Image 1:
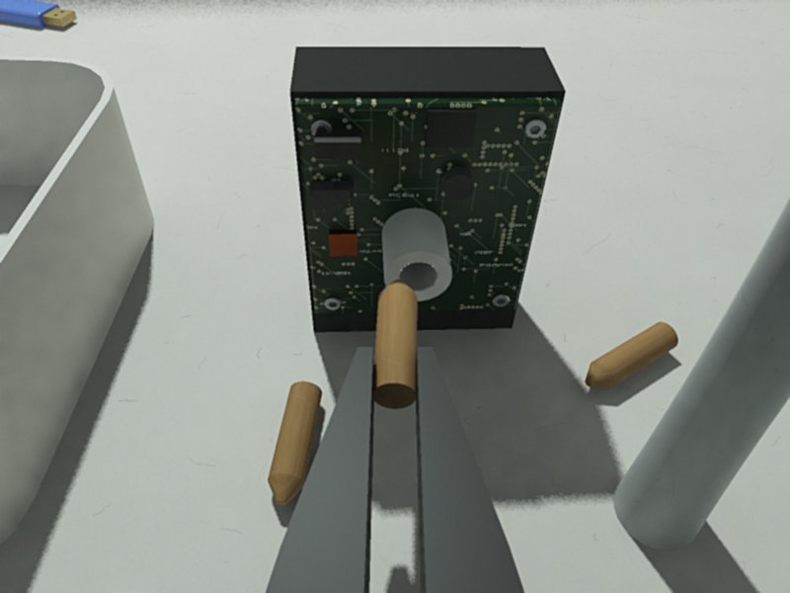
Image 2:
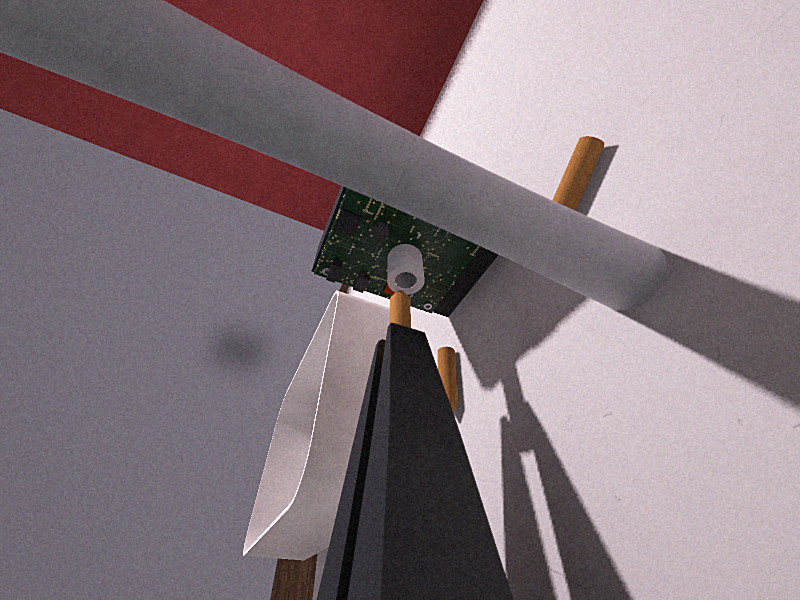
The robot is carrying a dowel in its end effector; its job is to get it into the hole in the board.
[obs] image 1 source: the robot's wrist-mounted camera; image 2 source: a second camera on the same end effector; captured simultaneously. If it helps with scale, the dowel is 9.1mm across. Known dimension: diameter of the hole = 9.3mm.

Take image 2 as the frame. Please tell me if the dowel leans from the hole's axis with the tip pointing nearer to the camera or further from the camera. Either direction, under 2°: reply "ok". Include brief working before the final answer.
Tip at [400, 291]
10 mm back along its center line: [400, 308]
If it were straight, that would be at [400, 307]
The difference has a component of 1.2 px further from the camera
At about 1.68 px/mm, that's 1.2 / 1.68 = 0.7 mm
Its rear end leans asin(0.7 / 10) = 4° that way, so its tip points nearer to the camera
Final answer: Nearer
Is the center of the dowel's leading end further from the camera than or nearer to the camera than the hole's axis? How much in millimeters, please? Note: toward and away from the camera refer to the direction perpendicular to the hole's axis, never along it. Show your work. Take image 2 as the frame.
Image 2: tip at [400, 291], hole at [405, 280]
Image 1: tip at [398, 282], hole at [418, 277]
Let g be the gap along the axis, d the offset away from image 2's camera, and s the offset to the right in image 2
s ≈ -2.7 mm
In image 2 it looks 4.7 mm out along the axis: 0.64 g + 0.77 d + 0.01 s = 4.7
In image 1 it looks -4.9 mm across the axis (right is positive): -0.94 d + 0.35 s = -4.9
Solving: g = 2.3 mm, d = 4.2 mm
Final answer: 4.2 mm further
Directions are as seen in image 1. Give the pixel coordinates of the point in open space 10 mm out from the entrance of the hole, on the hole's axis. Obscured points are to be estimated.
[421, 306]
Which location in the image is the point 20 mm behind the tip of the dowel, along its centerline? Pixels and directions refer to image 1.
[396, 346]
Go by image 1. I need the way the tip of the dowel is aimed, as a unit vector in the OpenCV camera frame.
[0.03, -0.71, 0.70]
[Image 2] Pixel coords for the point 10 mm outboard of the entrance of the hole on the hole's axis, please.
[406, 295]
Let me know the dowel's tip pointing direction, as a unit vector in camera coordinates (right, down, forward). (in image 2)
[0.01, -0.73, 0.69]
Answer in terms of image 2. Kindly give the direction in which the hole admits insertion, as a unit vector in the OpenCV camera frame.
[-0.02, -0.68, 0.74]
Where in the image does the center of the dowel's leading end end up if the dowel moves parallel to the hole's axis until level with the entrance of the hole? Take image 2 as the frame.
[400, 288]
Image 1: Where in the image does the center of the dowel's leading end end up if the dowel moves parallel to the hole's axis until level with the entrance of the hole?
[397, 276]
